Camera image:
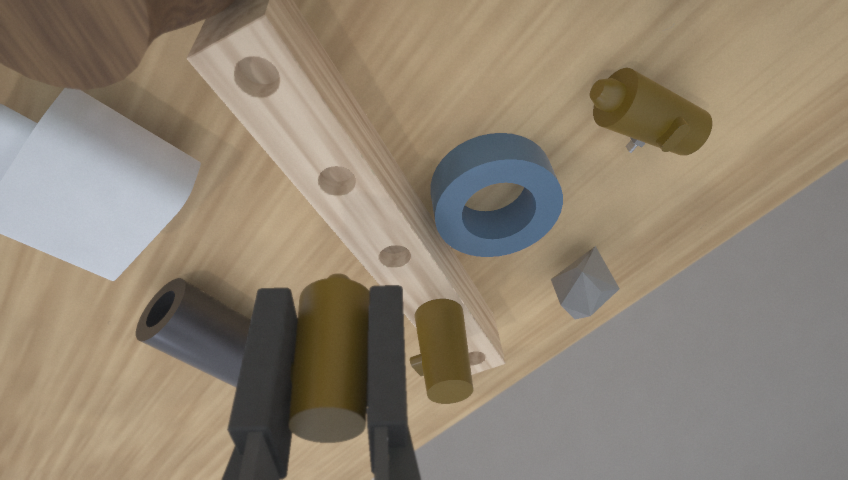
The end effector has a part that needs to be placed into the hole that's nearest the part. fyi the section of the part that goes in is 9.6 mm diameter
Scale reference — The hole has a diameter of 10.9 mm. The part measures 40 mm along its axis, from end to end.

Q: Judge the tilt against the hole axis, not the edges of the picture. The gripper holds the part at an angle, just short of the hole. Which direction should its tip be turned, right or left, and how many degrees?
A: Left, 2.1 degrees
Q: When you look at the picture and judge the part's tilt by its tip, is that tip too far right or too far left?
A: The tip is too far right.
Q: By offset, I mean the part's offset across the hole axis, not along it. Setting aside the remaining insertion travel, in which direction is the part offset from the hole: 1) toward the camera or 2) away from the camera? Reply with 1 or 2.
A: 2
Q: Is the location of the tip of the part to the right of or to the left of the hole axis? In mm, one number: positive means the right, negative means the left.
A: 1.3
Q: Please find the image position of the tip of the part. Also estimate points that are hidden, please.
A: [338, 281]
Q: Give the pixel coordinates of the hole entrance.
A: [337, 181]
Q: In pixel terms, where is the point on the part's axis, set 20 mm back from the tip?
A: [333, 345]
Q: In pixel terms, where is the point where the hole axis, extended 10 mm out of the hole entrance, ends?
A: [336, 203]
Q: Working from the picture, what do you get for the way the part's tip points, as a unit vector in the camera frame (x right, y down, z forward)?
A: [-0.06, -0.70, 0.71]
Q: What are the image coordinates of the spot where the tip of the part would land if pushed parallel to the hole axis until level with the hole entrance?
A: [340, 207]
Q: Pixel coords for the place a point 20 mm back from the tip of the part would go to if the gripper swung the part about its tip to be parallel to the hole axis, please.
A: [336, 344]
